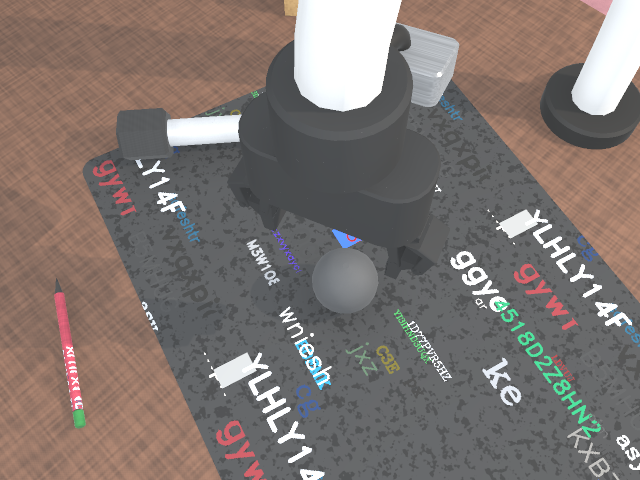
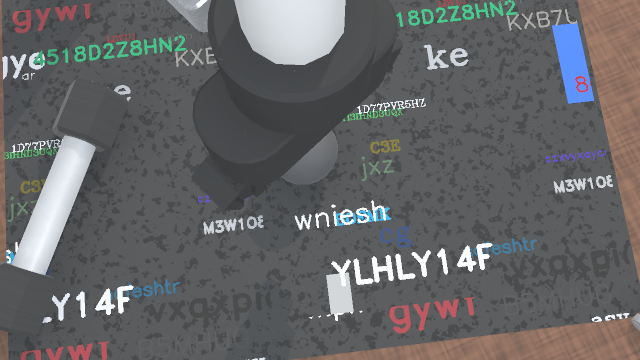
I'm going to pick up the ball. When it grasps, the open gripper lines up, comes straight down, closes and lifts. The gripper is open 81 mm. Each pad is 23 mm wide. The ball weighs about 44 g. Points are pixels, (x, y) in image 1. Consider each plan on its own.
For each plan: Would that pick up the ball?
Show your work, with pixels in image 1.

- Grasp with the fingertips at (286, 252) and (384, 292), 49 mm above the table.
Way in: clear.
The fingers overlap it by 3 mm from their tips.
They meet a corner or a slope.
That's too steep for friction to hold.
Answer: No.

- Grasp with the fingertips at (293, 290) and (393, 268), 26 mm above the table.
Way in: clear.
The fingers overlap it by 26 mm from their tips.
Width at the pads: 51 mm
Once gripped, the pads press on it head-on.
Weight: about 44 g
Center of mass: (345, 280), 1 mm horizontally from the middle of where it's gripped
The pads can hold that.
Answer: Yes.
